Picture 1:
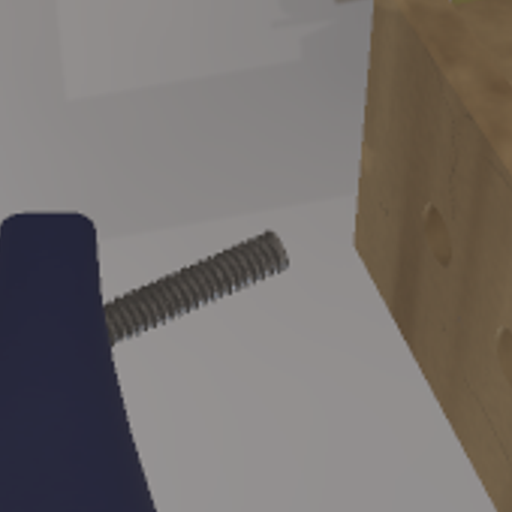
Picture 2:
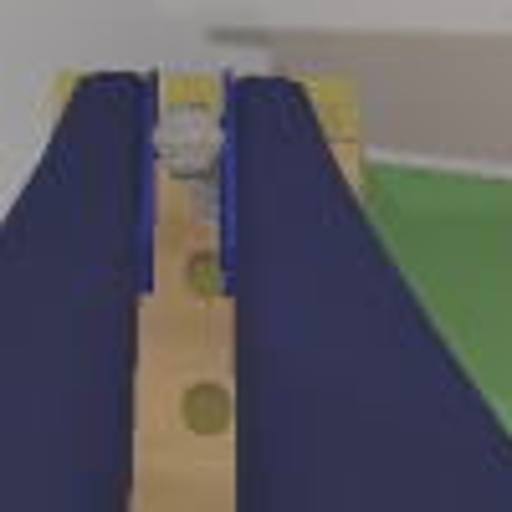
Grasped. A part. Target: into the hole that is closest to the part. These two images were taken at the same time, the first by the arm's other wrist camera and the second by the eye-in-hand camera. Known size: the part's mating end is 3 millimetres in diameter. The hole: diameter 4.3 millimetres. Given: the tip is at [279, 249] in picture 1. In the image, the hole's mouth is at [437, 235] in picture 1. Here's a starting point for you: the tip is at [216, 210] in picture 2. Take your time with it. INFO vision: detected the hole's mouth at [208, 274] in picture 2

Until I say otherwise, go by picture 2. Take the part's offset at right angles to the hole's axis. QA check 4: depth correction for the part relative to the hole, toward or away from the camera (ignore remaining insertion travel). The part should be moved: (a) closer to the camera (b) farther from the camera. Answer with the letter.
a
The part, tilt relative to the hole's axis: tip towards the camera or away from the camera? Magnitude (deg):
away, 7.7 degrees
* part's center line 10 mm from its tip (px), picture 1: [147, 307]
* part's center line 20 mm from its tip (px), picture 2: [189, 141]
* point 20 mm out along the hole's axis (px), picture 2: [213, 185]
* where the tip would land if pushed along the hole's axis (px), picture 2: [214, 256]
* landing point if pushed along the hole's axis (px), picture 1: [428, 214]
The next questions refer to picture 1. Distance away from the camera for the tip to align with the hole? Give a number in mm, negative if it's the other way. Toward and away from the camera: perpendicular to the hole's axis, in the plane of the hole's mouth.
-1
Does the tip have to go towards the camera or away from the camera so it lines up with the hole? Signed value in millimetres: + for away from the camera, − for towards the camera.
-1
